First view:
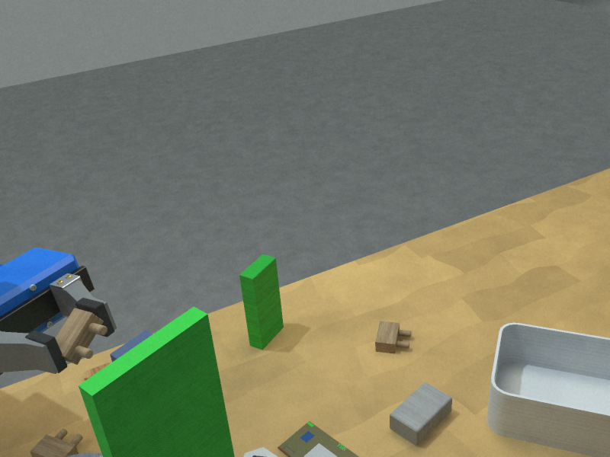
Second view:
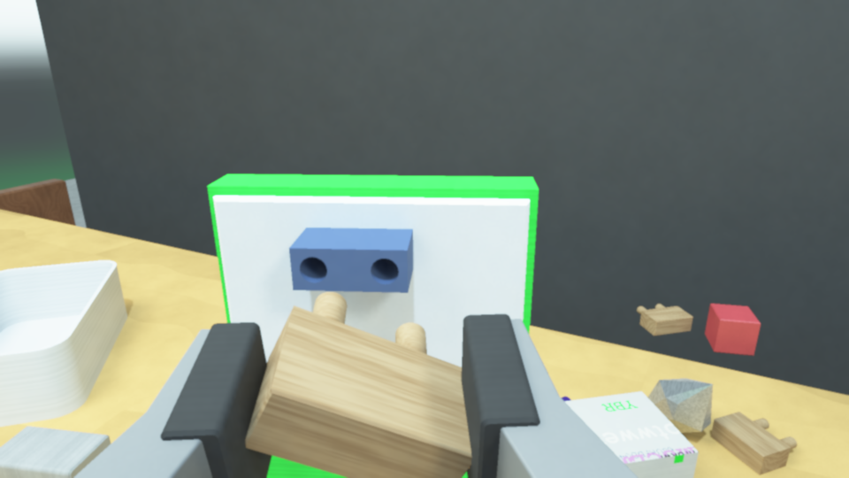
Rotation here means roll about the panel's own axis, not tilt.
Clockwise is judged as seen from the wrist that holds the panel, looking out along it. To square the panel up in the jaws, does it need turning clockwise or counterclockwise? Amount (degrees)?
Counterclockwise, 28°
